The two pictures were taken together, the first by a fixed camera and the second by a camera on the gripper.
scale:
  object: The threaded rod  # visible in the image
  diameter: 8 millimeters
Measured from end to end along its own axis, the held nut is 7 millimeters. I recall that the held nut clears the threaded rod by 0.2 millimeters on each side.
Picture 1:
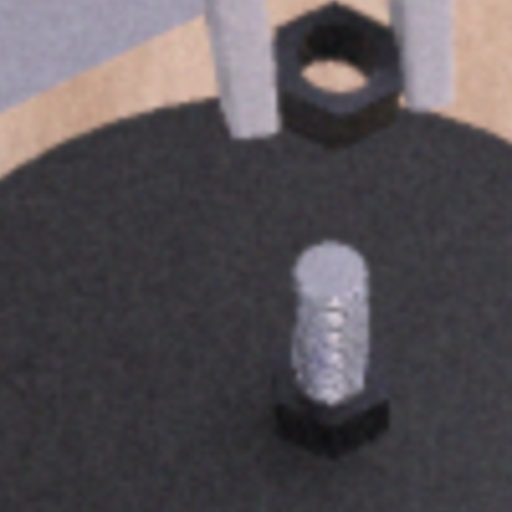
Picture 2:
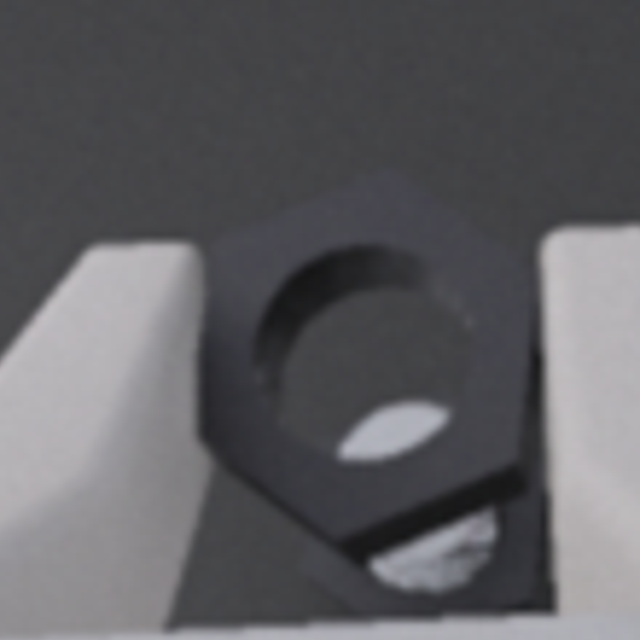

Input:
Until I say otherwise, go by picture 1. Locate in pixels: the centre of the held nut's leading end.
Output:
(331, 95)
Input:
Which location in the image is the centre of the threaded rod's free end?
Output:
(330, 270)
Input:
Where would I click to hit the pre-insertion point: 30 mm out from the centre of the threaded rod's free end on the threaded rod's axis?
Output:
(331, 94)
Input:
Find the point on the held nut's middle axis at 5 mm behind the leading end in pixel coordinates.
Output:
(336, 67)
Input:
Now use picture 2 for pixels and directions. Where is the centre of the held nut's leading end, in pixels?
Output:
(385, 389)
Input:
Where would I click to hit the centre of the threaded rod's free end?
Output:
(413, 479)
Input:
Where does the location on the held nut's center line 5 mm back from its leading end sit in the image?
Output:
(369, 360)
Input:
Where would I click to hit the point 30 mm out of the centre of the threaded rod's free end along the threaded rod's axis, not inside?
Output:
(384, 391)
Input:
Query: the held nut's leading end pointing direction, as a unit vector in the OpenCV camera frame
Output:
[0.02, 0.31, 0.95]
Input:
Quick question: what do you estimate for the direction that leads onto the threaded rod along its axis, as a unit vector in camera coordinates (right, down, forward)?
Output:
[-0.05, 0.23, 0.97]
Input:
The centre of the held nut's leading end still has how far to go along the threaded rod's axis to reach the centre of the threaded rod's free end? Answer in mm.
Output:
29.9 mm
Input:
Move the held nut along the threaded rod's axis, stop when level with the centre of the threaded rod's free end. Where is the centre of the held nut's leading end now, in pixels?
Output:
(413, 477)
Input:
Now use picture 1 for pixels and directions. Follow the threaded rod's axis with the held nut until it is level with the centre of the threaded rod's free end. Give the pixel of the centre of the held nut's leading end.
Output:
(331, 270)
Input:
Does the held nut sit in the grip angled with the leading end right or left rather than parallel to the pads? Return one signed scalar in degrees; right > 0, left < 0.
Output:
-4
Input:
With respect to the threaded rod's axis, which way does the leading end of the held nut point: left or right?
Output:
Left
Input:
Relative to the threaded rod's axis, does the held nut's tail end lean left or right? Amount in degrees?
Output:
Right, 5°
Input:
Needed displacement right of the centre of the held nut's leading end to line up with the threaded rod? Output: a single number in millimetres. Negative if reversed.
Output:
0.0
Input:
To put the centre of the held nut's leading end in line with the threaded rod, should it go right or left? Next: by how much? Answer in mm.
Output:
0.0 mm
